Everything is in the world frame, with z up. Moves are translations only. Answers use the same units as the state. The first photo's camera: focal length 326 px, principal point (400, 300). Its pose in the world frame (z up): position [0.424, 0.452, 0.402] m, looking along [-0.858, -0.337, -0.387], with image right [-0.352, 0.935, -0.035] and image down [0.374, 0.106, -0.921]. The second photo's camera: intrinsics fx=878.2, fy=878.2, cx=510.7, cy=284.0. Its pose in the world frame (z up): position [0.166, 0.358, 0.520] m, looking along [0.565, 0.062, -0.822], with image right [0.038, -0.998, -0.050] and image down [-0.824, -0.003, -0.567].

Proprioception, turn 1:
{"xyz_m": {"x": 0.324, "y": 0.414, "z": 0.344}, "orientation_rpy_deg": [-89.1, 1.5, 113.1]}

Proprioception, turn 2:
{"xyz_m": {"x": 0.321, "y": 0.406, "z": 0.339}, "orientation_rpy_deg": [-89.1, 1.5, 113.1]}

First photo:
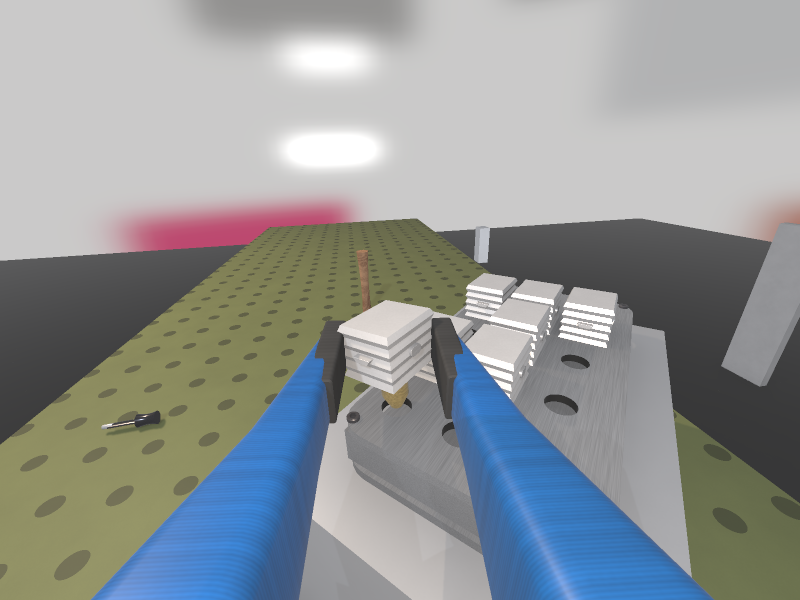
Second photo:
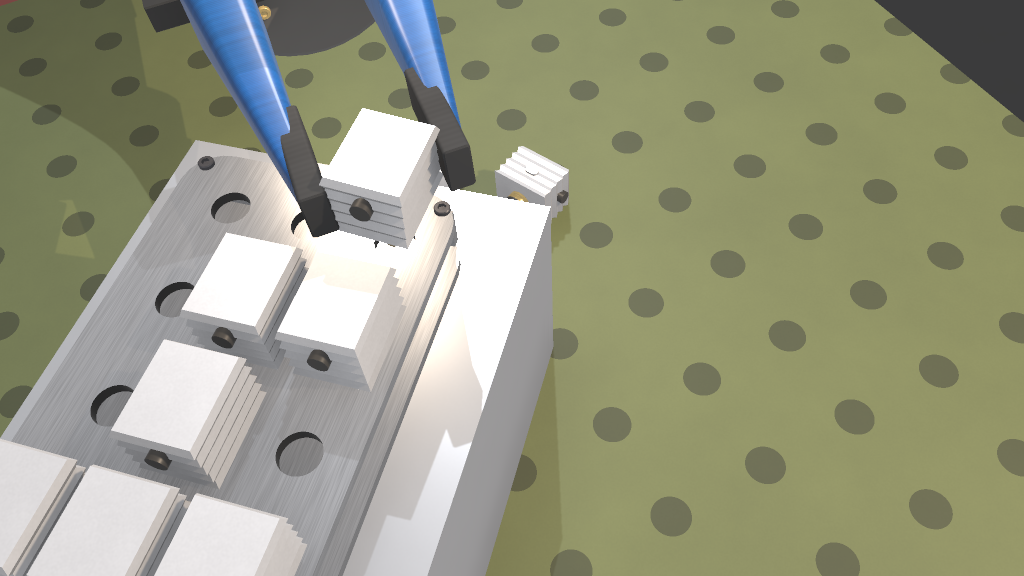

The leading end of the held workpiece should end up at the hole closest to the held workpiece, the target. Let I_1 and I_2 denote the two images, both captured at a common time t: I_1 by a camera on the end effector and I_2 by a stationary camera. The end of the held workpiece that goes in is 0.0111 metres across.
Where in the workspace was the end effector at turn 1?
{"x": 0.324, "y": 0.414, "z": 0.344}
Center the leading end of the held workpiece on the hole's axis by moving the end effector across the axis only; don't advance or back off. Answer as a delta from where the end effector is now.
{"x": 0.000, "y": 0.000, "z": 0.000}
